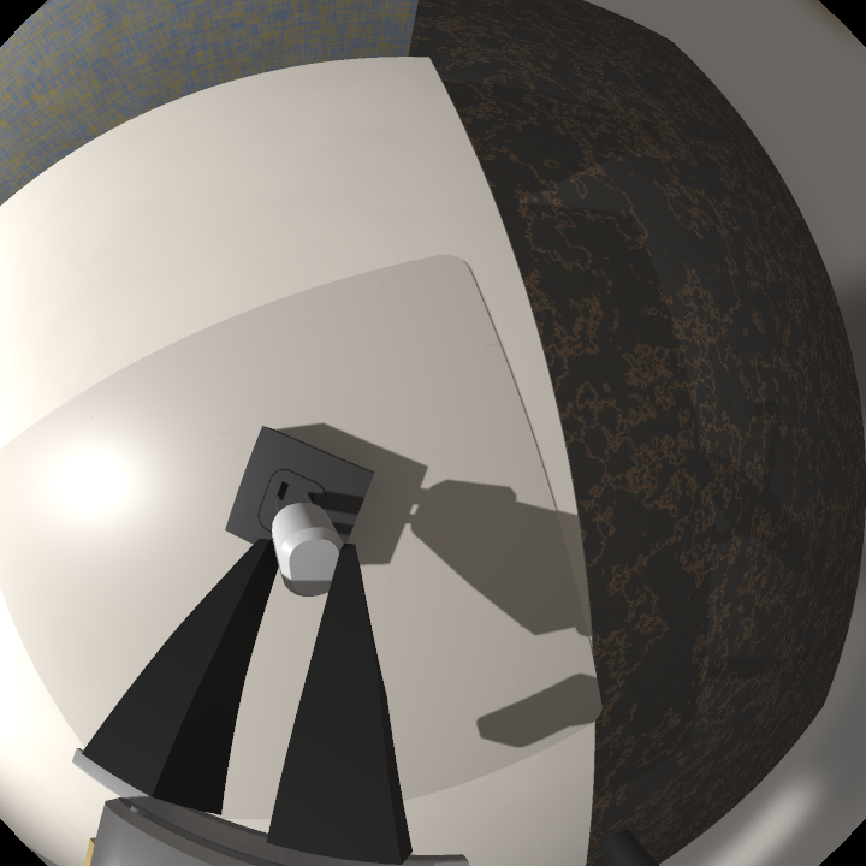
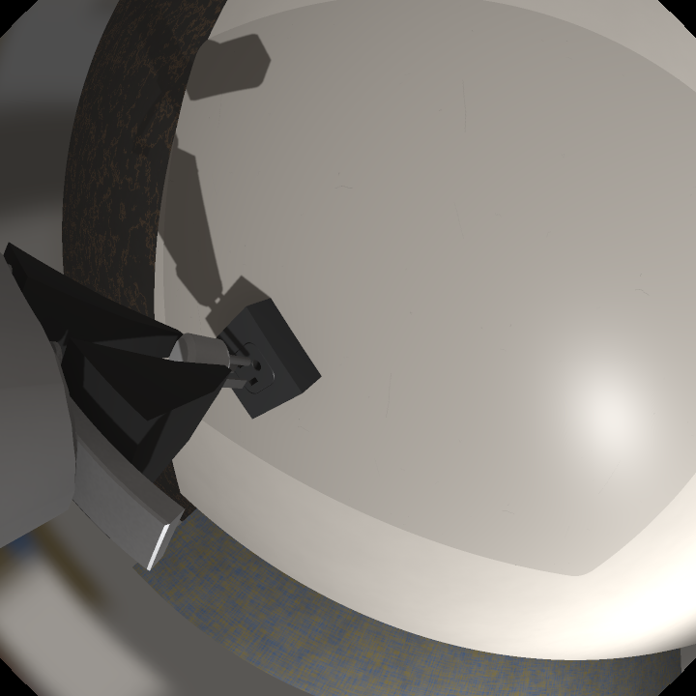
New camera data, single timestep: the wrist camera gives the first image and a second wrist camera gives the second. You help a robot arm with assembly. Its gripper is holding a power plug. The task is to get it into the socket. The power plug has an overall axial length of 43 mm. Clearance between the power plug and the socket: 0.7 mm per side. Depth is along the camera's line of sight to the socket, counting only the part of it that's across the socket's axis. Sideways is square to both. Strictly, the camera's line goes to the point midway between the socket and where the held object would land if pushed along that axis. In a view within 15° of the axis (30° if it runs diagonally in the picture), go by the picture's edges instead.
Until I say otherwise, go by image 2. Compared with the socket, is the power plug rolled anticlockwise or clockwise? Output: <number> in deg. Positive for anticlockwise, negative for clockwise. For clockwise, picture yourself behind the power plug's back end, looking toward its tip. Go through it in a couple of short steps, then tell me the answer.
Across its tip, its midline runs from (237, 379) to (250, 358)
Matched to the socket, that would run from (235, 375) to (252, 363)
So it's rolled about 24° anticlockwise
Final answer: 24

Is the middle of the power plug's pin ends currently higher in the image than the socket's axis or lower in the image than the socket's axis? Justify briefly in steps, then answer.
Tip at (243, 369), socket at (251, 369)
Gap along the axis ≈ 5.4 mm
Pushed straight in, it lands at (249, 365)
Its miss has a component of 3.5 px toward the top of the picture
Scale that way ≈ 1.71 px/mm
Offset = 3.5 / 1.71 = 2.0 mm
Final answer: higher
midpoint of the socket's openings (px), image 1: (291, 506)
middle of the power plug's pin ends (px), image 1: (292, 511)
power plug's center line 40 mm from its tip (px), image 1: (312, 563)
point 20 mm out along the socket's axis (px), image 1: (280, 513)
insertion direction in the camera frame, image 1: [-0.16, 0.07, 0.98]
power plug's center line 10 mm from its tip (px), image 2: (230, 367)
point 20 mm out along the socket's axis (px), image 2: (227, 383)
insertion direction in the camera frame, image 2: [0.41, -0.34, 0.85]
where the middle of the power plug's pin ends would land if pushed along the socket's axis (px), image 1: (295, 510)

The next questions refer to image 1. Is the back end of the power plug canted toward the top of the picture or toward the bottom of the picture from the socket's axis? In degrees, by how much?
down, 18 degrees

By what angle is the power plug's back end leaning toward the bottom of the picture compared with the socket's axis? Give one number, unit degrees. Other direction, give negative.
18
